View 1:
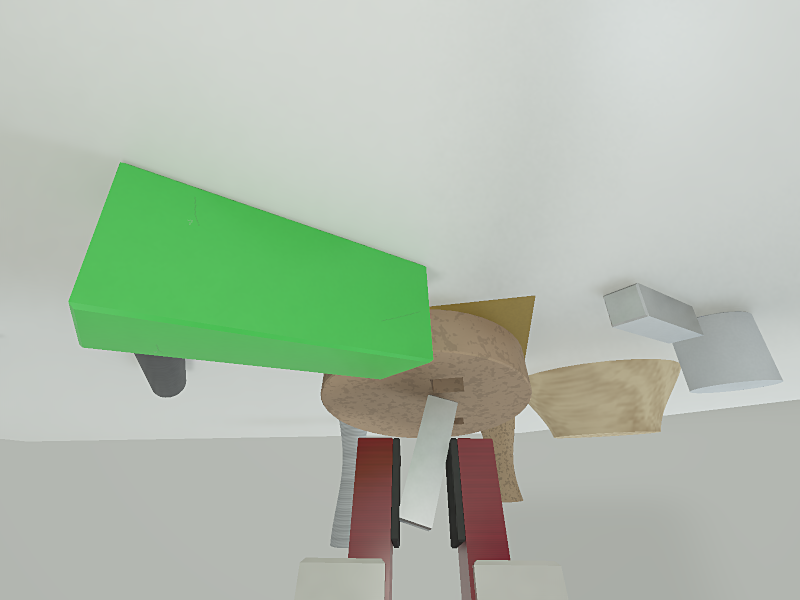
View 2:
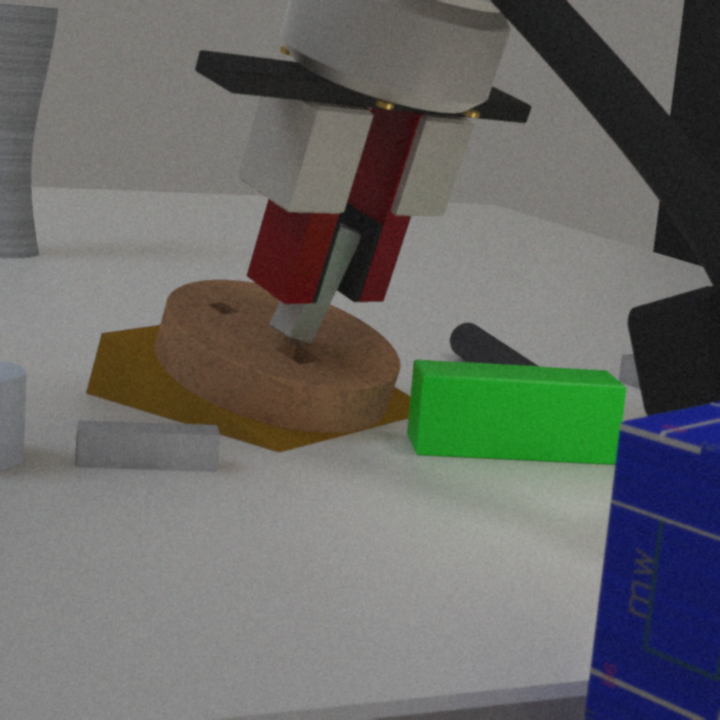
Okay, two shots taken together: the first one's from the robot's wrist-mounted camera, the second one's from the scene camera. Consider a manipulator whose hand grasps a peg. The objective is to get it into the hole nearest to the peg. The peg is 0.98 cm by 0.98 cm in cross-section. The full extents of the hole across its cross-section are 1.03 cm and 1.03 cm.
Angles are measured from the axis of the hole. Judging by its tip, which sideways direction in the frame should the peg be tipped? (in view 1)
Left
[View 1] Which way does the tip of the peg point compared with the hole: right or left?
Right
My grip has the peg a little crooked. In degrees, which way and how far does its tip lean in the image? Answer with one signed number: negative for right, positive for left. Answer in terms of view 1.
-16°
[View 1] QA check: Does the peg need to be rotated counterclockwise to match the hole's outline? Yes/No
Yes
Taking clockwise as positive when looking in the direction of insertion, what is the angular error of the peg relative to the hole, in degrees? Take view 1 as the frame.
10°
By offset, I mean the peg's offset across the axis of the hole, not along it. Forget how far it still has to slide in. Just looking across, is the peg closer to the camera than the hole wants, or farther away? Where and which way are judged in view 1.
farther away
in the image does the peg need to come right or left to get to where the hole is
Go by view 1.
right
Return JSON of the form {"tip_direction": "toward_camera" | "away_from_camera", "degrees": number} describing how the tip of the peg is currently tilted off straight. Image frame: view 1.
{"tip_direction": "toward_camera", "degrees": 3}
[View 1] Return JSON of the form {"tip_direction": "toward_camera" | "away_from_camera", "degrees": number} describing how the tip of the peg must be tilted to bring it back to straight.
{"tip_direction": "away_from_camera", "degrees": 3}
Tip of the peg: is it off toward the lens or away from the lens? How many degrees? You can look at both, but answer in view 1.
Toward the lens, 3°
